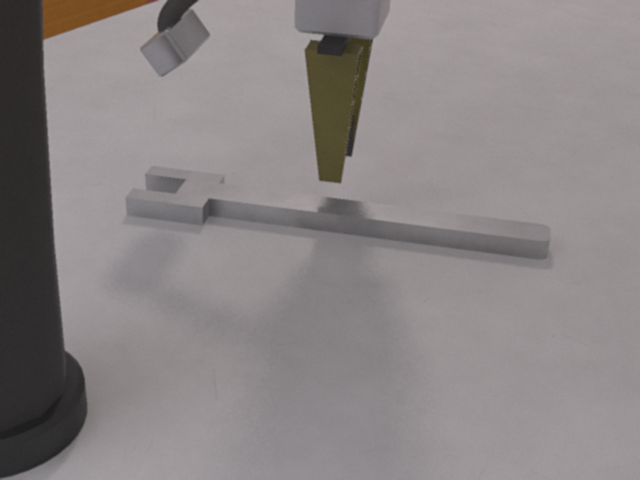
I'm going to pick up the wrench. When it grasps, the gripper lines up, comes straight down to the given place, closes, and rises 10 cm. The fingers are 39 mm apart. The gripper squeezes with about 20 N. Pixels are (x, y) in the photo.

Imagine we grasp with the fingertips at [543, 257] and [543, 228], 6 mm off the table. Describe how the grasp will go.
It swings in the fingers, since they grip too far from its center of mass.
